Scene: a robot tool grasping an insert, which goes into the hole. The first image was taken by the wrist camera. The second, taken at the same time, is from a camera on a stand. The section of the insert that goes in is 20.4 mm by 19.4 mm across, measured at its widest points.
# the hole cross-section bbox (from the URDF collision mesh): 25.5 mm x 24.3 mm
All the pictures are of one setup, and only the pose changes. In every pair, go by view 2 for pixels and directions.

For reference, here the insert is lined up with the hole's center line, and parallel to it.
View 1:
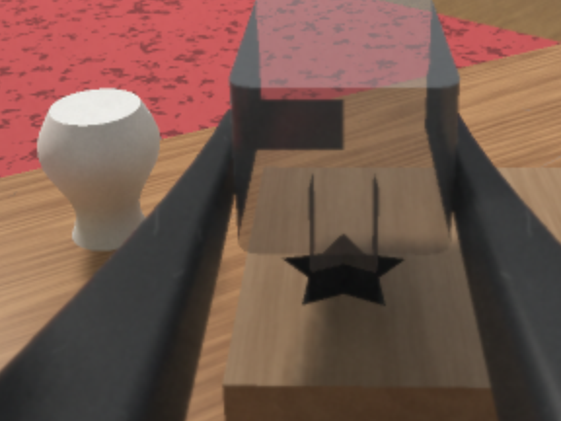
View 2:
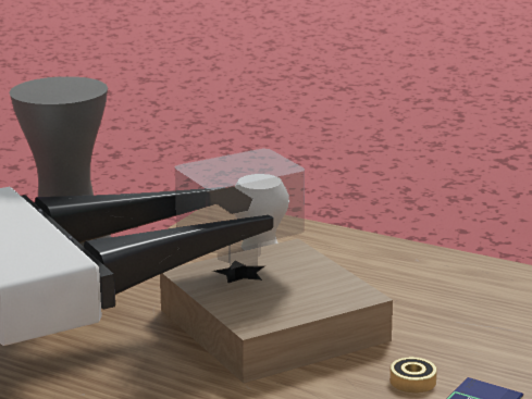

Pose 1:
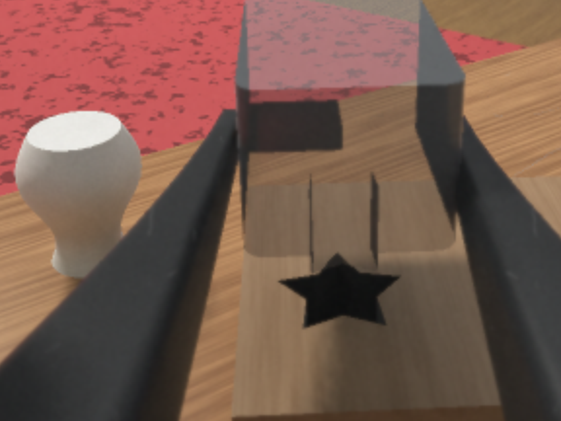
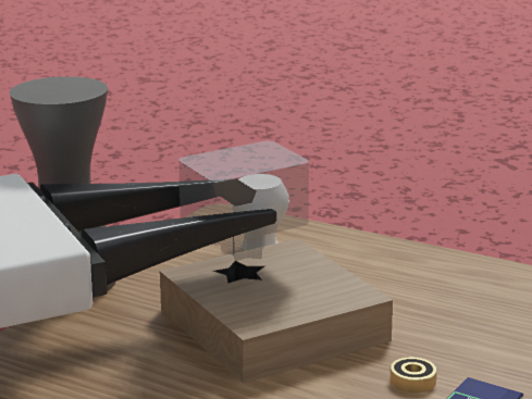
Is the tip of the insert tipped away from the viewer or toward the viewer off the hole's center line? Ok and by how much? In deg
0°
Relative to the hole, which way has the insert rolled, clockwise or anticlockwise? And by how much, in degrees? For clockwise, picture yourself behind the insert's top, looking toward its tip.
0°
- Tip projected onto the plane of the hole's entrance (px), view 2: [244, 271]

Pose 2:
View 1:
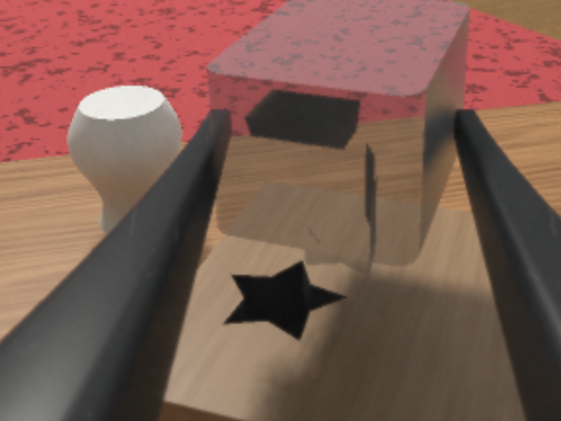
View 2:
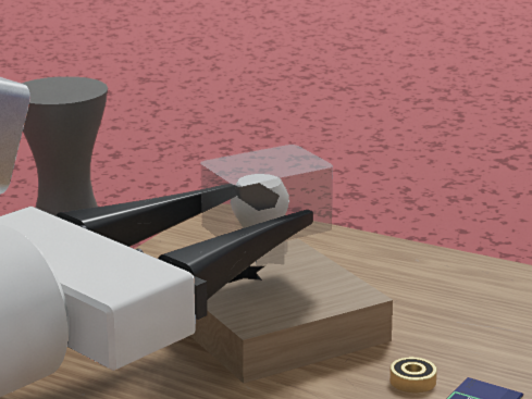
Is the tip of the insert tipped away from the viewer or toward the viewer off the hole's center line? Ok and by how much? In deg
0°
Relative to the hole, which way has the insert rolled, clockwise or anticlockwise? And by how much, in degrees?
1° clockwise
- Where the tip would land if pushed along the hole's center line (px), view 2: [266, 279]

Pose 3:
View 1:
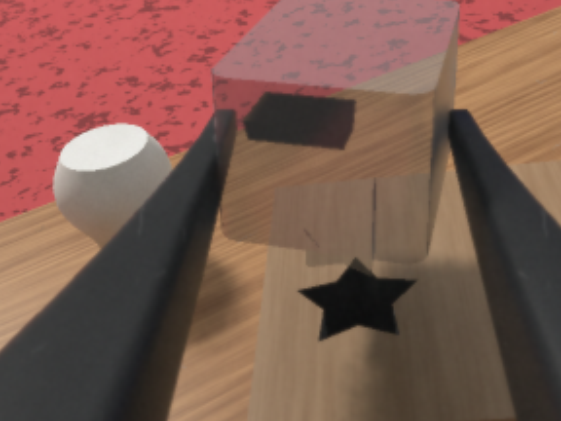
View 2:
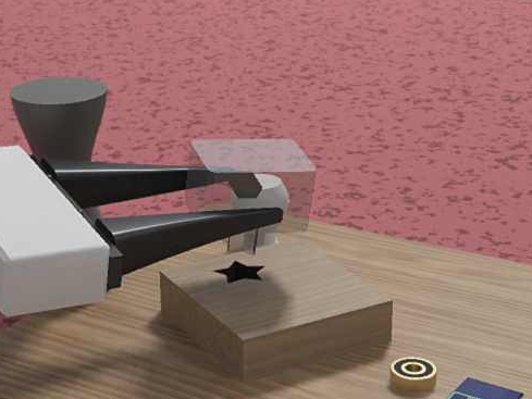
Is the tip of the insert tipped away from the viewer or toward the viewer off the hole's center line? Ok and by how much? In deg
4° away
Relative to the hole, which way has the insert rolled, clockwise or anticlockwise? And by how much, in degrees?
13° clockwise
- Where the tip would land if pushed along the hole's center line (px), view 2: [241, 271]

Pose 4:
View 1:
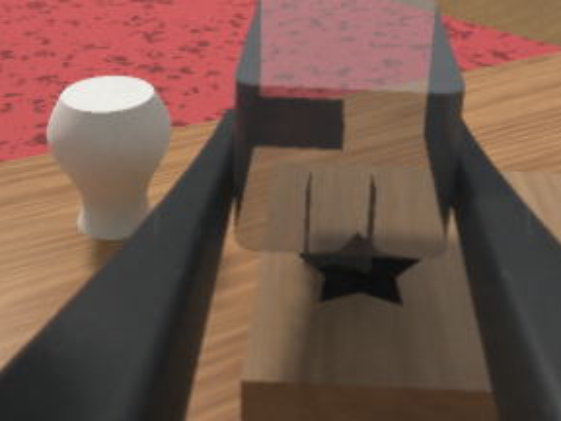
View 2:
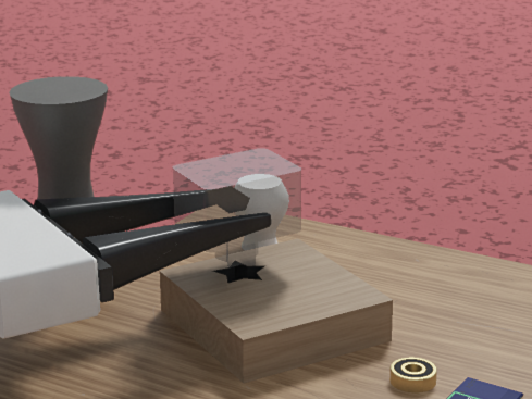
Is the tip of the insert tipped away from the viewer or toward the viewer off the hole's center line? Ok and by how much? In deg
0°
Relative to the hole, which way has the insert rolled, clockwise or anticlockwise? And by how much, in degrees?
0°
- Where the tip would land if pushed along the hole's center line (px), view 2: [238, 267]
